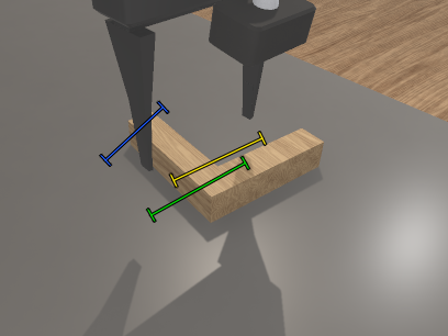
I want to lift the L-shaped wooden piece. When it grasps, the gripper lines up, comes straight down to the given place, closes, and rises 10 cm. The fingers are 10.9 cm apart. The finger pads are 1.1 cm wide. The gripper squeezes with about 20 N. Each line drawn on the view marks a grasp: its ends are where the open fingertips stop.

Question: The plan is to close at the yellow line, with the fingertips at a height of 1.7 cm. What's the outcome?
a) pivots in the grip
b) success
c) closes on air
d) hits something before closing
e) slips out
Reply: b
